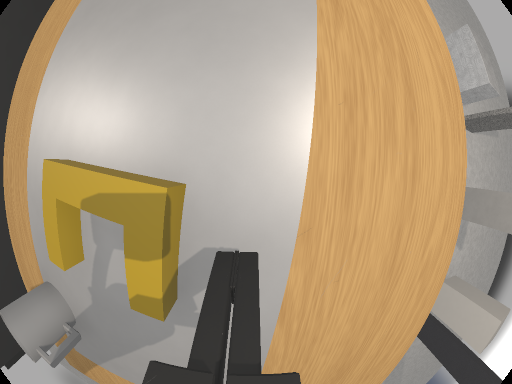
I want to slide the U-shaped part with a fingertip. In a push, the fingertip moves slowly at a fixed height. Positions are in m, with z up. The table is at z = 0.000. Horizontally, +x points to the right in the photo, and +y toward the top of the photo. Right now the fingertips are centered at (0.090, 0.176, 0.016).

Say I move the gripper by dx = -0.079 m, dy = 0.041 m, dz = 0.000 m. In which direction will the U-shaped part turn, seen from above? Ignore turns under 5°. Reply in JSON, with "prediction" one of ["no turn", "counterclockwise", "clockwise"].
{"prediction": "counterclockwise"}

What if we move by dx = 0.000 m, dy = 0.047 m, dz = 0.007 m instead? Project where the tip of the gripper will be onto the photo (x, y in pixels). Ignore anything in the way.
(234, 178)
